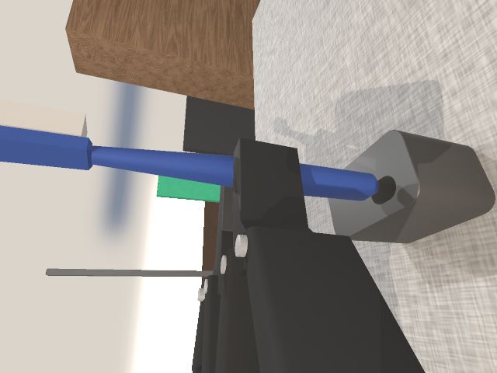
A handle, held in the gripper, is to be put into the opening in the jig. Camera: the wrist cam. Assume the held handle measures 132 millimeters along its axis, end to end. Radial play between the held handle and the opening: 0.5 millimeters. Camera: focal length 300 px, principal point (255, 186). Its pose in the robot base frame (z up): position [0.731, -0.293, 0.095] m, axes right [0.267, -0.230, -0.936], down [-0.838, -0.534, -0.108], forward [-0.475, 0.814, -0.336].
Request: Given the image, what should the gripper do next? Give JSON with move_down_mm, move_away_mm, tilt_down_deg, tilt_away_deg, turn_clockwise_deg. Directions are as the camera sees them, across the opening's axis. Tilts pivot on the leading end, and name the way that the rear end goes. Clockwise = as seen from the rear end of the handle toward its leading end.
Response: {"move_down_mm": 0.3, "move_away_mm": 0.4, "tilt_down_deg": -1, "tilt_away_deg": 4, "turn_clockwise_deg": 1}

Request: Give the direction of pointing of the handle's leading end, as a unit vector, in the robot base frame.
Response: [-0.02, 0.06, -1.00]

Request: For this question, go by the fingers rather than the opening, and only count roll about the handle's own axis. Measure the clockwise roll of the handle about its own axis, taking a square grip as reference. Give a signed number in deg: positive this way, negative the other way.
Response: 0

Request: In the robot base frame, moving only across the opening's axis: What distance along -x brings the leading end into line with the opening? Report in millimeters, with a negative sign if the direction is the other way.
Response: 0.5

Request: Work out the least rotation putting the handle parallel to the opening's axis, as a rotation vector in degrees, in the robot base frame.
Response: [-3, -1, 0]

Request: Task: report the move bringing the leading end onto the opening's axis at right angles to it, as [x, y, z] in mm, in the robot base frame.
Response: [-0.5, 0.2, 0.0]

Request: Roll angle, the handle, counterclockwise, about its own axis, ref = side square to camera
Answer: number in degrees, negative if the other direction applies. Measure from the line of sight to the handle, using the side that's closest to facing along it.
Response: 33
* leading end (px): (372, 188)
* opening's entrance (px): (382, 190)
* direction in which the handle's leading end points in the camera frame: [0.91, 0.09, 0.39]
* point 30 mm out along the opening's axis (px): (323, 182)
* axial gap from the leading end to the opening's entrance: 6.3 mm
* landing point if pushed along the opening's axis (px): (383, 189)
